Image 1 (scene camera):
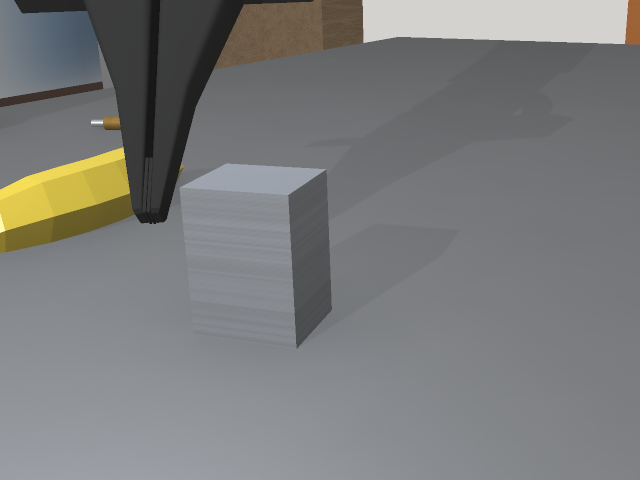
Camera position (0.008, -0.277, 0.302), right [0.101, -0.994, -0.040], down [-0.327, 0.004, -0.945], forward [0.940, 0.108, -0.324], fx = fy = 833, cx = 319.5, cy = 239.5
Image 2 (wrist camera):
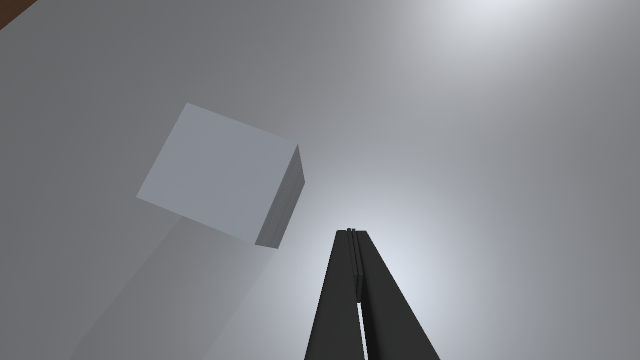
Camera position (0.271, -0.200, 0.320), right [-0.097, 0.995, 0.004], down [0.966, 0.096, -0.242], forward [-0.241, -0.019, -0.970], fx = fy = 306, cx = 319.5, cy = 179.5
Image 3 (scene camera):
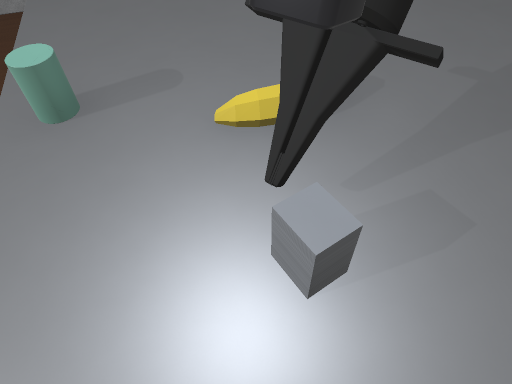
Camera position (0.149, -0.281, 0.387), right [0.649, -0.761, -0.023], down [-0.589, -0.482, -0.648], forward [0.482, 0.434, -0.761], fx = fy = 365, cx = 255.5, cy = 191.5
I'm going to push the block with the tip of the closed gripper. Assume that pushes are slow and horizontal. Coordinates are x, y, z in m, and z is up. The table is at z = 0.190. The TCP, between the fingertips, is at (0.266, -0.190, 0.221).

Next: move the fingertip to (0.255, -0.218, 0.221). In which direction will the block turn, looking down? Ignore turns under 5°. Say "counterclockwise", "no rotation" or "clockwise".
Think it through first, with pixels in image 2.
The push goes from (350, 241) to (267, 200).
In image 2, it goes mostly left.
The center of mass is at (240, 188). Projected to the push's height, it's at (235, 183).
The push's line passes through the center of mass.
Pushing left, through the center of mass, slides it with almost no turn.
Answer: no rotation
